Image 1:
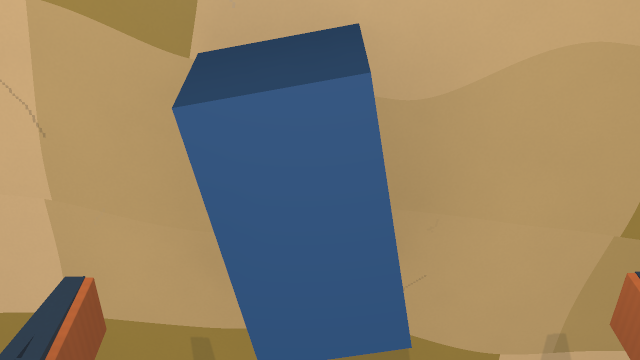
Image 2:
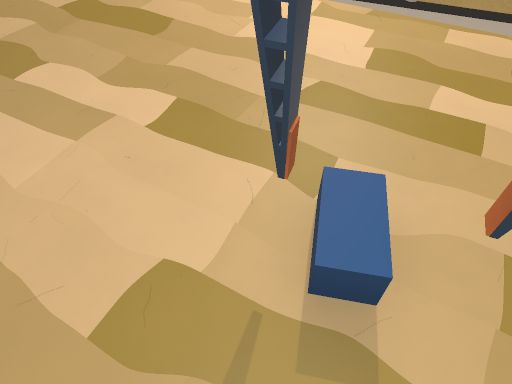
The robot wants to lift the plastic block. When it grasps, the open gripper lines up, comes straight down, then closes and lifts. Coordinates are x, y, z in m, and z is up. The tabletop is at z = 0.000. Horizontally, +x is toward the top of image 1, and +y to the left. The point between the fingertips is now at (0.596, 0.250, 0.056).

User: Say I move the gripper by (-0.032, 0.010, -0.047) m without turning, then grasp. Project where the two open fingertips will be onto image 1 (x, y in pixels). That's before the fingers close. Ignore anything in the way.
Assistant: (134, 275) and (491, 272)

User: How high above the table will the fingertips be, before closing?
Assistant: 0.009 m

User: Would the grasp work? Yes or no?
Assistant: Yes

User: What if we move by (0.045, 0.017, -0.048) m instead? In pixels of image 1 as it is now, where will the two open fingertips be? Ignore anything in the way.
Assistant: (55, 24) and (507, 22)
